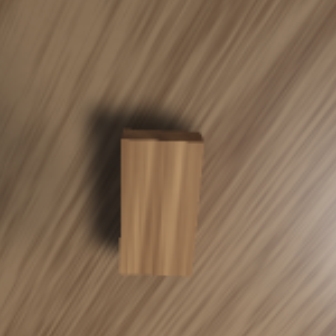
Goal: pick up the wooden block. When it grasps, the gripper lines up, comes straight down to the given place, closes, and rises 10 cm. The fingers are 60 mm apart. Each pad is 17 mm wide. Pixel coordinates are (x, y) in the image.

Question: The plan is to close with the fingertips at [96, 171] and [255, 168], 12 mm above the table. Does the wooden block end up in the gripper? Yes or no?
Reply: Yes
